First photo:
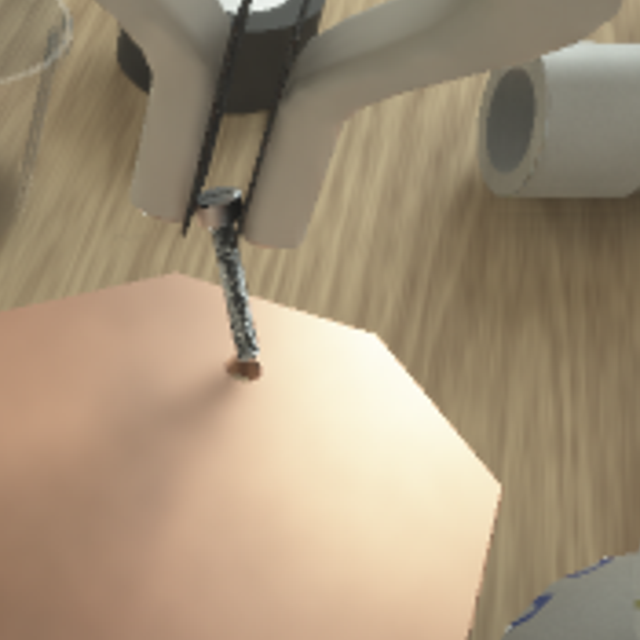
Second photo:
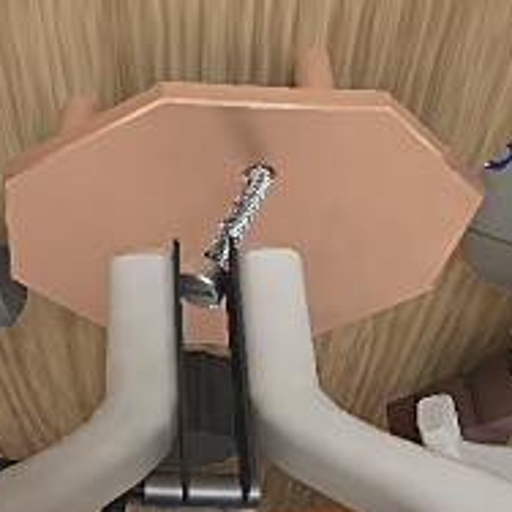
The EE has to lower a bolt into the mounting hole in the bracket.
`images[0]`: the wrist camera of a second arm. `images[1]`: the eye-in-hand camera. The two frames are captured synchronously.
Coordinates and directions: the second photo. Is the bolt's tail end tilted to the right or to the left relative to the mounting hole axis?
Left
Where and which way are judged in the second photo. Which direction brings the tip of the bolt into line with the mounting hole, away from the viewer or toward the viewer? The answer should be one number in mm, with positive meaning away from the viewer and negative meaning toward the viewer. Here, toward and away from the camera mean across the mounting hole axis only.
1.3
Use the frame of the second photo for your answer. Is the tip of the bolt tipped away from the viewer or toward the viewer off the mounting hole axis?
Away
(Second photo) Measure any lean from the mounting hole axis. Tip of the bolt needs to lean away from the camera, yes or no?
No
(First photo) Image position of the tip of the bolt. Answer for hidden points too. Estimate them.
(248, 355)
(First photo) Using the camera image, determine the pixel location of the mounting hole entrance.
(243, 368)
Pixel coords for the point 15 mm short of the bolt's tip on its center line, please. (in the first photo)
(226, 246)
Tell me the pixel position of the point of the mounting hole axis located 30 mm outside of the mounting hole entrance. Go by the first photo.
(298, 168)
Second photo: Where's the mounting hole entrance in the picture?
(259, 174)
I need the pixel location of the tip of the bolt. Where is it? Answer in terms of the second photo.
(261, 175)
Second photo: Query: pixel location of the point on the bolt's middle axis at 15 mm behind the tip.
(218, 254)
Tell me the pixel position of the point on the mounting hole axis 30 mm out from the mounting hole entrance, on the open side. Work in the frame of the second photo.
(273, 383)
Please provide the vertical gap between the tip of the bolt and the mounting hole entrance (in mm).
1.1
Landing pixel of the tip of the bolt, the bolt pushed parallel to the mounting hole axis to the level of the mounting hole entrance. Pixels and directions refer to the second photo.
(260, 168)
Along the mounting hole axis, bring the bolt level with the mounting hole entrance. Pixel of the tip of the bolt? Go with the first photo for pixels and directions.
(246, 361)
